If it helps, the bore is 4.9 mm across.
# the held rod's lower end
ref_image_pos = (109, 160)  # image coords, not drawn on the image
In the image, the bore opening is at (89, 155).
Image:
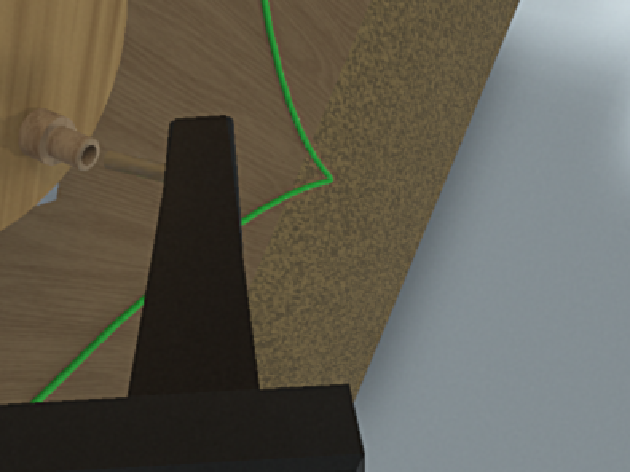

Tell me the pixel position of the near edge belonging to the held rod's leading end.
(104, 157)

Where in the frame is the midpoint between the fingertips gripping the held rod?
(205, 169)

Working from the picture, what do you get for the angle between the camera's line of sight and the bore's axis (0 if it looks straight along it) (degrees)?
53

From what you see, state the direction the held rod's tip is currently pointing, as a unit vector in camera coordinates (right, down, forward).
[-0.85, -0.18, 0.49]

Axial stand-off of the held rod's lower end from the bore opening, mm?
5.6 mm

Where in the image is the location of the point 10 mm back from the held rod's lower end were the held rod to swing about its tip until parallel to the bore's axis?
(144, 175)

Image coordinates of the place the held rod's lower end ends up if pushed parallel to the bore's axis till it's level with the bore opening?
(90, 151)

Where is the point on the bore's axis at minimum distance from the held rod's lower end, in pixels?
(107, 163)

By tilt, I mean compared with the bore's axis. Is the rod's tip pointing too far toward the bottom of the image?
Yes
